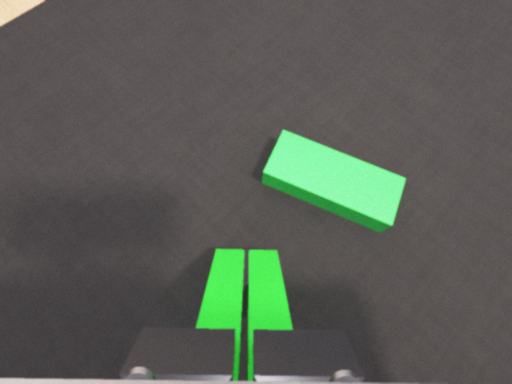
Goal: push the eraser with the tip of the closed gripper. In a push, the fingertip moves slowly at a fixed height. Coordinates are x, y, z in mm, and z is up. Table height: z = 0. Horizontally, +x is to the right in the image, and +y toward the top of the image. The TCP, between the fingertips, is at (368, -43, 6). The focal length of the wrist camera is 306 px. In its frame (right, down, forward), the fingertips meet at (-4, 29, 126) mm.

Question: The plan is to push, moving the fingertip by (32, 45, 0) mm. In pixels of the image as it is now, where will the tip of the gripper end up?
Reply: (316, 165)

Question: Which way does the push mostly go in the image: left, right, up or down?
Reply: up

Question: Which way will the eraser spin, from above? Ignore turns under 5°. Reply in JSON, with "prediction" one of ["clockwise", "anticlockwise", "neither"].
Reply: {"prediction": "clockwise"}
